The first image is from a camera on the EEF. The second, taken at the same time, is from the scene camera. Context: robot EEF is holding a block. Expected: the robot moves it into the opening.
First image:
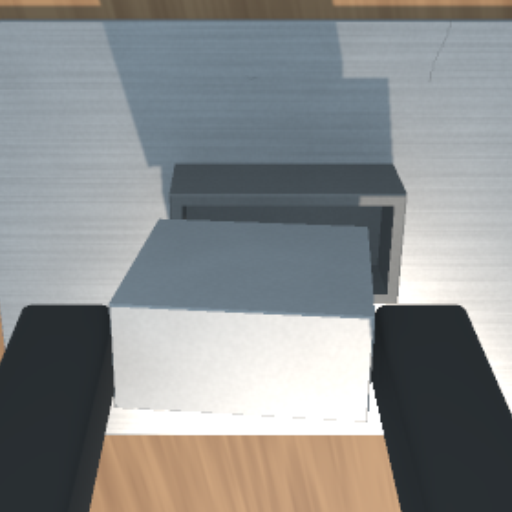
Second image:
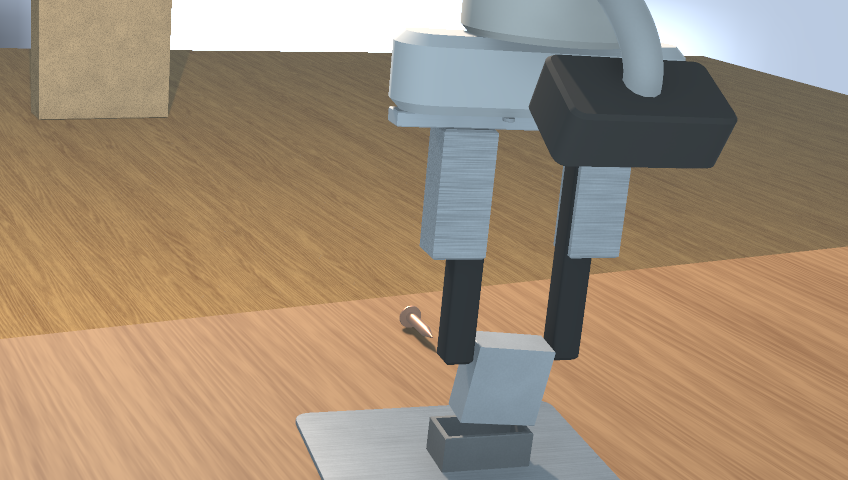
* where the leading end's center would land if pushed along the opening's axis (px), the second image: [490, 423]
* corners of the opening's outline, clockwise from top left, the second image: [435, 418], [512, 413], [527, 431], [448, 436]
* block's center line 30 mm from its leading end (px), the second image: [507, 355]
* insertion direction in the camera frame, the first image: [0.00, -0.44, 0.90]

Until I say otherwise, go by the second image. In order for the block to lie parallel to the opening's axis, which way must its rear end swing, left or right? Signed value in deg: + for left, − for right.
7.3
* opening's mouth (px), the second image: [481, 424]
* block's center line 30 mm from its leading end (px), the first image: [244, 341]
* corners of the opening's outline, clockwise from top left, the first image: [181, 206], [394, 206], [387, 294], [184, 294]

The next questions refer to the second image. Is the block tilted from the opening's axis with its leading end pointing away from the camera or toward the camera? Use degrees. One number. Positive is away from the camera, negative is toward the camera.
1.3

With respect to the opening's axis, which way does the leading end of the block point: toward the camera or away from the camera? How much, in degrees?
away, 1.3°
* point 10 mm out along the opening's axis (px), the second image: [484, 404]
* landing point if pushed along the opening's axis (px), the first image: [261, 256]
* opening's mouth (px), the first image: [286, 251]

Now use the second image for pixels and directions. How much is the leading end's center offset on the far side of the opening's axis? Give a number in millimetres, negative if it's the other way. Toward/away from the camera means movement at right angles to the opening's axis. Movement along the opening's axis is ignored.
2.9

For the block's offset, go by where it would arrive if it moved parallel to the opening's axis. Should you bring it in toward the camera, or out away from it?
In toward the camera
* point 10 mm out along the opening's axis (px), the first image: [289, 276]
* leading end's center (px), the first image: [261, 266]
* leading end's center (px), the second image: [491, 415]

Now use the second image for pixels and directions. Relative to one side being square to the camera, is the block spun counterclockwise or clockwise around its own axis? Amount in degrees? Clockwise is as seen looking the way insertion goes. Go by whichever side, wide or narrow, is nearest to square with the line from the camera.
counterclockwise, 28.3°
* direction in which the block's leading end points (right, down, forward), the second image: [-0.22, 0.92, 0.33]
